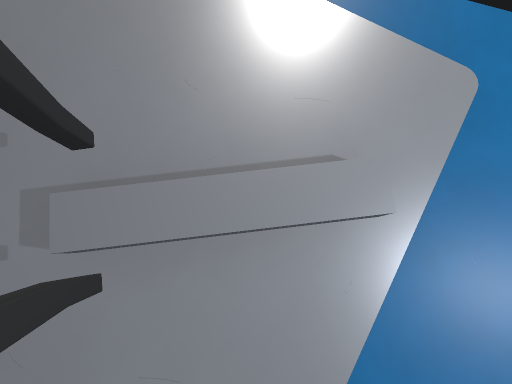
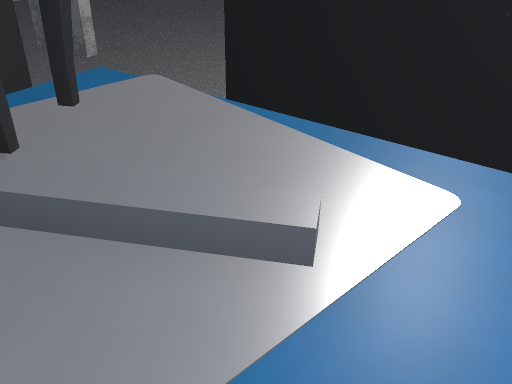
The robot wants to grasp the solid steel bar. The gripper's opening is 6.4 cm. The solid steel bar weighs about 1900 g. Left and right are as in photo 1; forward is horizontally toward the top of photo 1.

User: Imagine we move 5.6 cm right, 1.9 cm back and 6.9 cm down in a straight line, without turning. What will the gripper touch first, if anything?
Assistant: The solid steel bar
